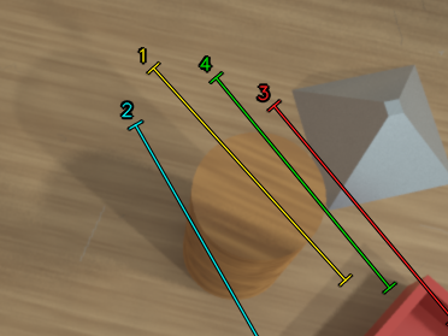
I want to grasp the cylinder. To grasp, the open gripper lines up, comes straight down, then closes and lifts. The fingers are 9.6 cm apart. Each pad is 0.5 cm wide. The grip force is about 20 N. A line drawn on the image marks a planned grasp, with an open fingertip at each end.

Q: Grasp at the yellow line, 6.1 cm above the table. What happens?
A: It's held firmly, and lifts cleanly.
